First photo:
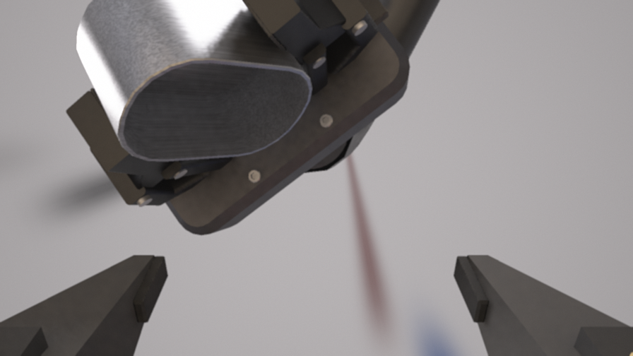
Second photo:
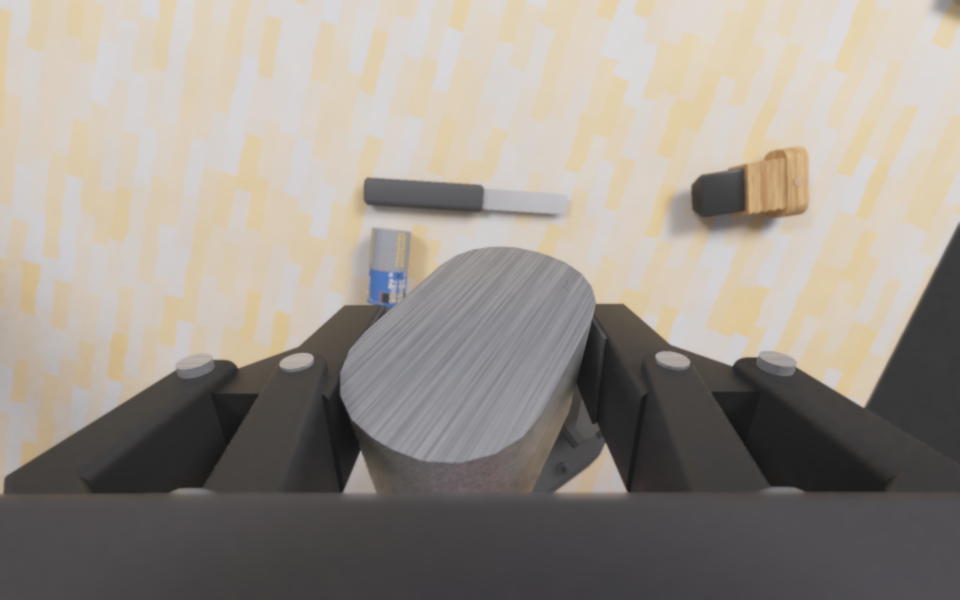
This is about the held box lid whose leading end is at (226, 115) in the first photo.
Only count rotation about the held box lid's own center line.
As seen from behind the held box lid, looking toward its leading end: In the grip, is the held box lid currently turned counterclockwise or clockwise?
clockwise

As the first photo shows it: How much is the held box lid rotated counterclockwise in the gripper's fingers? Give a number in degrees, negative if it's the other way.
29.7

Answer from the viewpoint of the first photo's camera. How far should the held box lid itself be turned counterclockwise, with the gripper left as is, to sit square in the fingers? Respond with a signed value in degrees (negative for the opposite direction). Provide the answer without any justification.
-29.7

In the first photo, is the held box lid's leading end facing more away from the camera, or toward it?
toward

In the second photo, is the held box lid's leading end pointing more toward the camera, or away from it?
away

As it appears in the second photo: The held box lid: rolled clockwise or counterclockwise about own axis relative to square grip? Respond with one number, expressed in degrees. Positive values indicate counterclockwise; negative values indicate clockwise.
-29.7
